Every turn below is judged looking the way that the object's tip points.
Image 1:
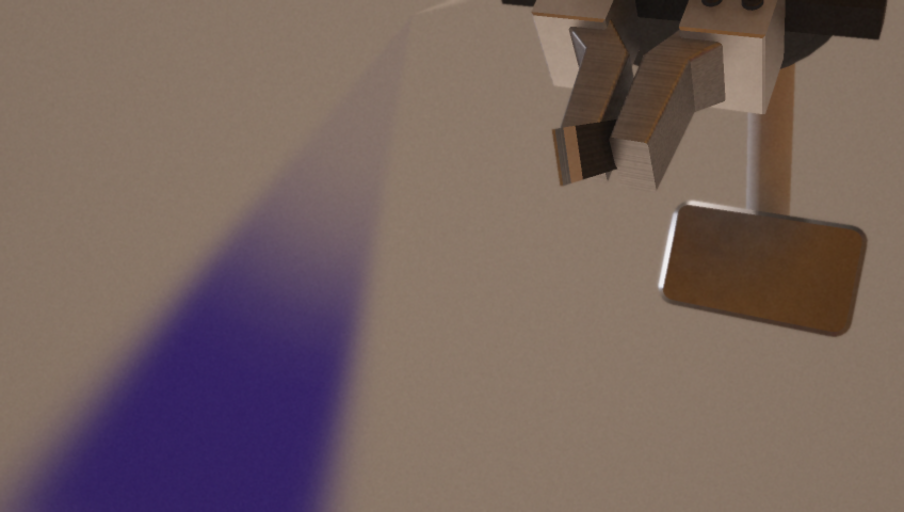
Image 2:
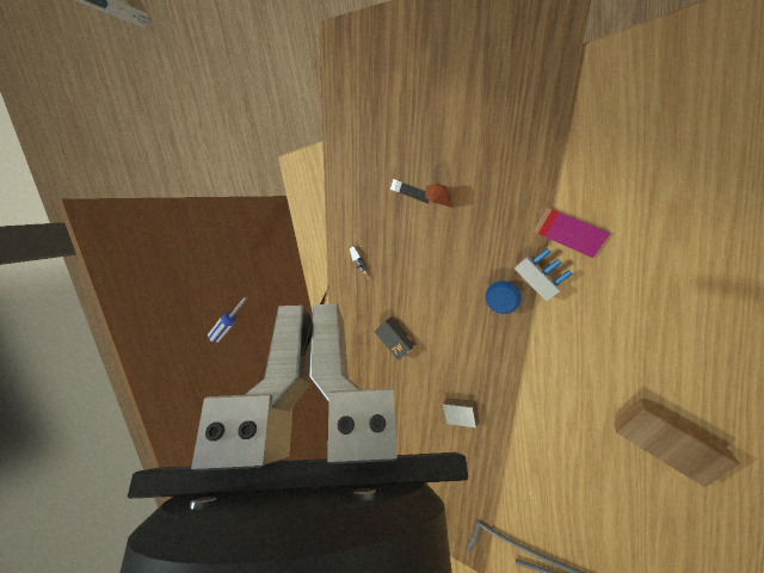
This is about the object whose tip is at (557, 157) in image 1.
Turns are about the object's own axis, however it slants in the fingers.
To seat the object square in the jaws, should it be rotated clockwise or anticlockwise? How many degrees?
17.1° anticlockwise
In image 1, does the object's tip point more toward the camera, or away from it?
Toward
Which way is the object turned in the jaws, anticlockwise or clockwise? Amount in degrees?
17.1° clockwise
